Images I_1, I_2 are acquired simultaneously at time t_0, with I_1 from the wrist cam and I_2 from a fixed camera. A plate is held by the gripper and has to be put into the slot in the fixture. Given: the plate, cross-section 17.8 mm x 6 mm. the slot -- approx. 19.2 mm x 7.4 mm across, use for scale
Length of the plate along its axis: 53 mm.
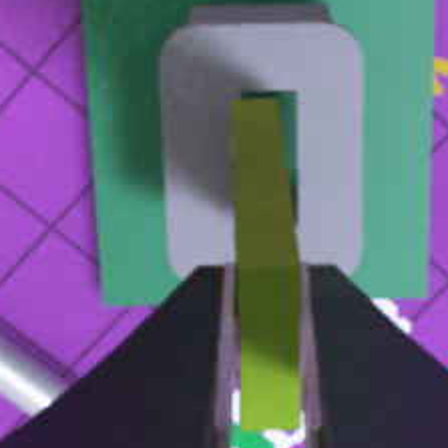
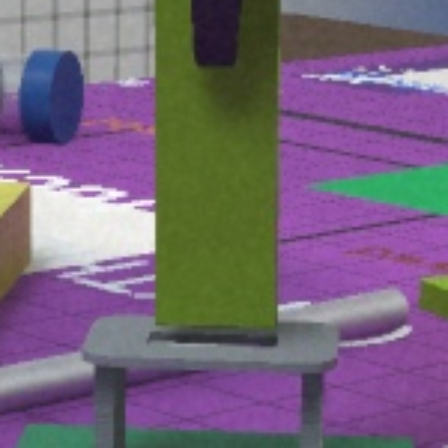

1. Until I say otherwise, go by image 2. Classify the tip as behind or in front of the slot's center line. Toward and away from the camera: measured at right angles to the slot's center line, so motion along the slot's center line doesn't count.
behind
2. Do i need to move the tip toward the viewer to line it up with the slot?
yes
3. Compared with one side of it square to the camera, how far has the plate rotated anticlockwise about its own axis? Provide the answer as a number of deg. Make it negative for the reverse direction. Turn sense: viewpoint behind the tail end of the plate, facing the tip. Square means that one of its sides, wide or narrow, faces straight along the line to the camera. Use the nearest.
-4
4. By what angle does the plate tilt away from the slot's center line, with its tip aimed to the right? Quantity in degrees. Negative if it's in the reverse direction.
1
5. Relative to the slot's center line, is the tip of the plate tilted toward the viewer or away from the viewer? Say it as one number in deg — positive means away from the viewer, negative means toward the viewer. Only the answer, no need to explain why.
1
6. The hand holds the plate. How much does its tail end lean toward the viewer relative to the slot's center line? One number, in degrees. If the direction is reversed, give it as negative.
1
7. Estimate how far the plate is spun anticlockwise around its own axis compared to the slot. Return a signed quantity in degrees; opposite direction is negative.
-1
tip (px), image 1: (255, 162)
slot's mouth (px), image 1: (270, 159)
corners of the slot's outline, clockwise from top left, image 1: (240, 91), (296, 90), (298, 225), (244, 226)
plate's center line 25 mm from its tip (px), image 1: (260, 236)
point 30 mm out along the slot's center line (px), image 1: (274, 245)
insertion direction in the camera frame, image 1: [-0.04, -0.35, 0.93]
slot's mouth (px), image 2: (212, 339)
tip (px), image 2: (216, 322)
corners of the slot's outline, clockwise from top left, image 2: (150, 331), (278, 336), (276, 348), (146, 343)
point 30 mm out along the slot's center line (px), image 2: (217, 138)
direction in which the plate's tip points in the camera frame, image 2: [0.00, 0.95, 0.31]
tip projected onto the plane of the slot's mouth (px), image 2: (216, 336)
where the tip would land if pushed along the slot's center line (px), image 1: (255, 157)
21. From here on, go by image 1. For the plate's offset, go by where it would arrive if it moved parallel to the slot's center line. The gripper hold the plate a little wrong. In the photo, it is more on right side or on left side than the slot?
Left side
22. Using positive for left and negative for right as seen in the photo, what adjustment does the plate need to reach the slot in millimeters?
-2.0 mm
